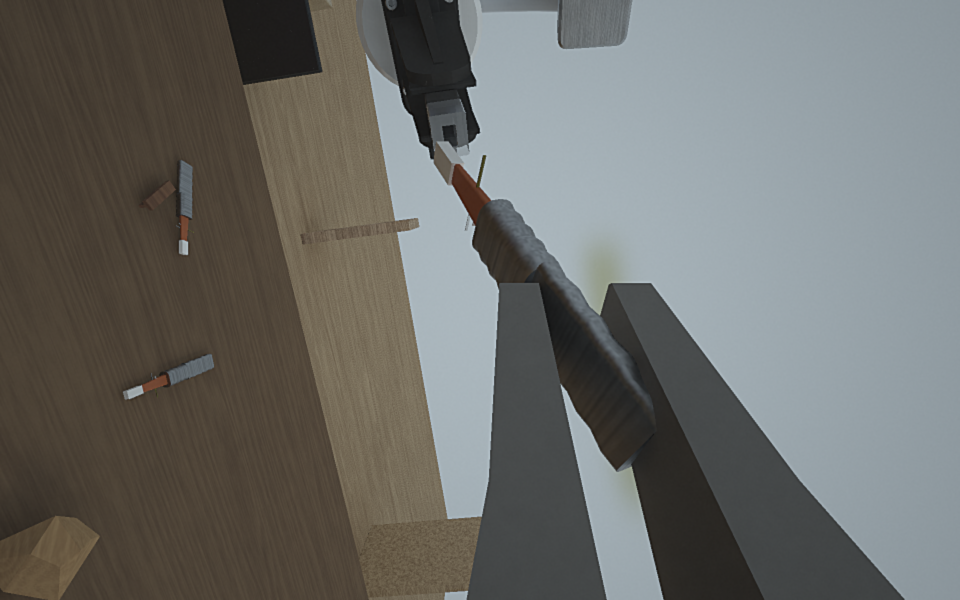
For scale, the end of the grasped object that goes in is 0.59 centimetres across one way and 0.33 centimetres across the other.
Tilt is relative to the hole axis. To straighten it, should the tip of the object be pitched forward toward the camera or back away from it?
The tip should be pitched back away from the camera.
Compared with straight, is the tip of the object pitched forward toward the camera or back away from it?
The tip is pitched forward toward the camera.
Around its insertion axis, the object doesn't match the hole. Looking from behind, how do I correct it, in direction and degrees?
Counter-clockwise by 17°
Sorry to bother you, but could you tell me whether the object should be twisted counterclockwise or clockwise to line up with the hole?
Counterclockwise
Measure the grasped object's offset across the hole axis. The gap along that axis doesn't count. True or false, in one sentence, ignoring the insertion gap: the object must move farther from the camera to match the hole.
True, it must move farther from the camera.
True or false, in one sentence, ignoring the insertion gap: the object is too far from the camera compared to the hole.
False, it is not too far from the camera.
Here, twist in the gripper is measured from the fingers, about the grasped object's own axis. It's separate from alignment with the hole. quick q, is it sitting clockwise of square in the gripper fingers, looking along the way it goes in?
yes
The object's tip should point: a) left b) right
b
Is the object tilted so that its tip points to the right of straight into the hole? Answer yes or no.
no
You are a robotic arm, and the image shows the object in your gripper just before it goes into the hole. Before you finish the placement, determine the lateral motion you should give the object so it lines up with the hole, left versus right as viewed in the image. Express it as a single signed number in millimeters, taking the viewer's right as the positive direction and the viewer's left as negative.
+3.6 mm
